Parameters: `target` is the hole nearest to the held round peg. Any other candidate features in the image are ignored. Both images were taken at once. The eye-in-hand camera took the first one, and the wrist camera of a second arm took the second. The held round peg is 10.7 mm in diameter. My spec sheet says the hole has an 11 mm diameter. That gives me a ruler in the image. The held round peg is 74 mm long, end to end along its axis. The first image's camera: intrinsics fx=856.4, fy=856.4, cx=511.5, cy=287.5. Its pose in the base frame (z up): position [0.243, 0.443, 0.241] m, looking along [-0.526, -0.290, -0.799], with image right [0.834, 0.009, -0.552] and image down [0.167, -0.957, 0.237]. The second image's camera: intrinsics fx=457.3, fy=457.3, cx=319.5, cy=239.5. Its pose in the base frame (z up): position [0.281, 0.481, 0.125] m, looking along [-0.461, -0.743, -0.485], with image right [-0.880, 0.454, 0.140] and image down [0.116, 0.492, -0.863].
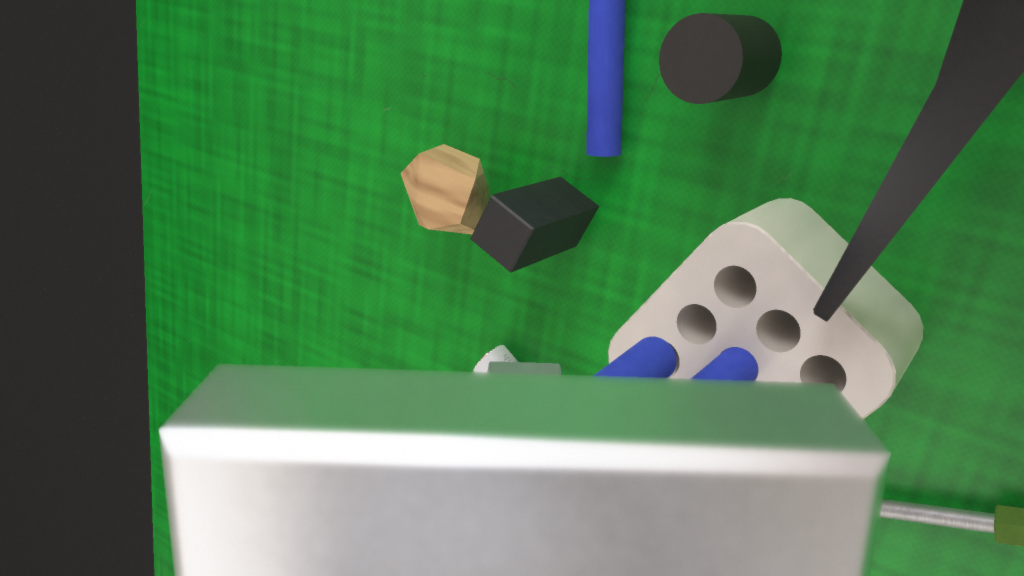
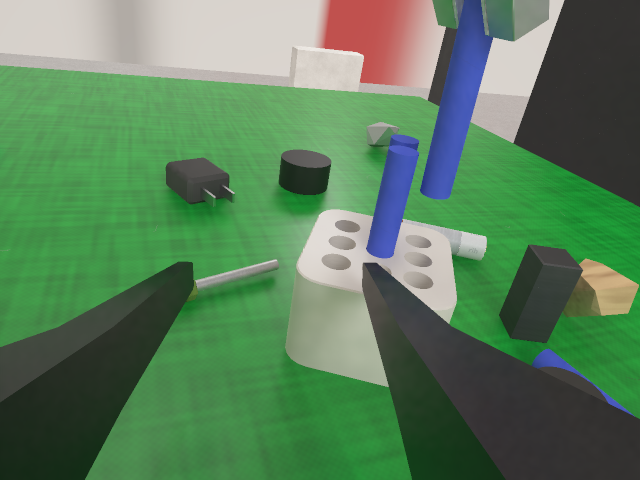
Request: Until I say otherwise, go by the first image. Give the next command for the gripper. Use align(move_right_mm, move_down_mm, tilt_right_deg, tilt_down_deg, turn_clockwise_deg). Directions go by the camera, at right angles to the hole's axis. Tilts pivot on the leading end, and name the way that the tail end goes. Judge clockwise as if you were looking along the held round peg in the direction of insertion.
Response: align(-1.1, -0.1, -3, 1, 0)

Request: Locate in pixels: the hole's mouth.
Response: (696, 324)

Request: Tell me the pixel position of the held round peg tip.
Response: (654, 358)

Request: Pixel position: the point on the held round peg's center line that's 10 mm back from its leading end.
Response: (638, 371)

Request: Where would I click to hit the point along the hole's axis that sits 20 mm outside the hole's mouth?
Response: (664, 346)

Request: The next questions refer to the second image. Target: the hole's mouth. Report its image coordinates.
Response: (418, 259)

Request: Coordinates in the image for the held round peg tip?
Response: (434, 192)

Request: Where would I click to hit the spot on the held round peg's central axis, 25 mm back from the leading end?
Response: (452, 123)

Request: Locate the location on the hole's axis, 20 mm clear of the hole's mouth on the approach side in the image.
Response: (431, 213)

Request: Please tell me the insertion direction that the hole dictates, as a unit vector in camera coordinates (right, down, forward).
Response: [-0.14, 0.86, 0.49]

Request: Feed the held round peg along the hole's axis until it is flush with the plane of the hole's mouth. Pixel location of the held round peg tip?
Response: (415, 259)

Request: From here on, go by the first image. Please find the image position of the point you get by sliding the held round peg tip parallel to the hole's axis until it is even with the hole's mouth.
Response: (700, 325)

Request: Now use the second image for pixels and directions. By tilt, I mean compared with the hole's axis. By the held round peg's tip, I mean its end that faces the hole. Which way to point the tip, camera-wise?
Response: Toward the camera.
